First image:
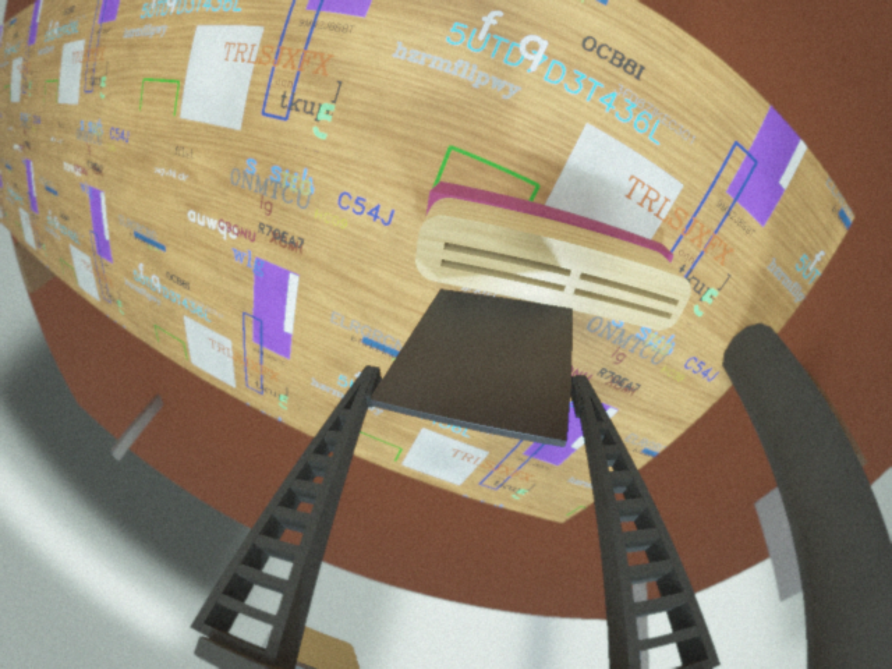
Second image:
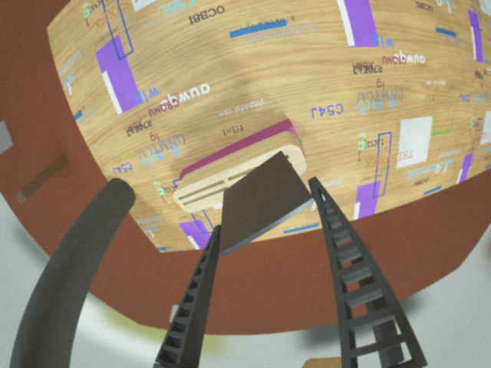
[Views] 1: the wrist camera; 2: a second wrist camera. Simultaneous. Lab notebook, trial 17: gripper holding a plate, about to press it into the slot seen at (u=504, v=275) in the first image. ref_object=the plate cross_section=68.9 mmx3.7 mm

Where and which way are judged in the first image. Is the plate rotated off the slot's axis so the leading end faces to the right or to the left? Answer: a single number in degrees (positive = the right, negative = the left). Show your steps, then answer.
Leading end at (505, 300)
50 mm back along its center line: (484, 363)
If it were straight, that would be at (510, 365)
The difference has a component of 25.5 px to the left
At about 2.53 px/mm, that's 25.5 / 2.53 = 10.1 mm
Its rear end leans asin(10.1 / 50) = 12° that way, so its leading end points to the right
=> 12

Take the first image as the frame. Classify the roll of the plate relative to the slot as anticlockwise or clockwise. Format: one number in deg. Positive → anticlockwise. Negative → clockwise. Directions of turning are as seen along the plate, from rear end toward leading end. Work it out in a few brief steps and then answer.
Across its leading end, its midline runs from (440, 291) to (572, 311)
Matched to the slot, that would run from (441, 281) to (569, 321)
So it's rolled about 10° anticlockwise
=> 10

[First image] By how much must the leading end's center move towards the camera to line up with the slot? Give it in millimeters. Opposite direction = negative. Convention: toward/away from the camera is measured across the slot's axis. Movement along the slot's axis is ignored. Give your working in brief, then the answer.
The first image: leading end at (505, 300), slot at (504, 275)
The second image: leading end at (252, 172), slot at (256, 168)
Let g be the gap along the axis, d the offset away from the first image's camera, and s the offset to the right in the first image
s ≈ -1.0 mm
In the first image it looks 12.7 mm out along the axis: 0.44 g + 0.9 d + 0.01 s = 12.7
In the second image it looks 4.3 mm out along the axis: 0.52 g - 0.56 d + 0.65 s = 4.3
Solving: g = 16.2 mm, d = 6.2 mm
=> 6.2
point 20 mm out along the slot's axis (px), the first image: (506, 293)
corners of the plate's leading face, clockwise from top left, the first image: (440, 288), (572, 307), (571, 314), (440, 294)
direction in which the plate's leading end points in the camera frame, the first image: [0.30, -0.58, 0.76]
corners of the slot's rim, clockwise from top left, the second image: (227, 178), (287, 154), (289, 158), (229, 181)
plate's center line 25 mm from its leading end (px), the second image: (254, 185)
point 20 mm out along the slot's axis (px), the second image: (255, 179)
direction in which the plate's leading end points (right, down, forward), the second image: [-0.06, -0.47, 0.88]
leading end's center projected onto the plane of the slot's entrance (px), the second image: (253, 164)
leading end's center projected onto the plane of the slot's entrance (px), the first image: (503, 285)
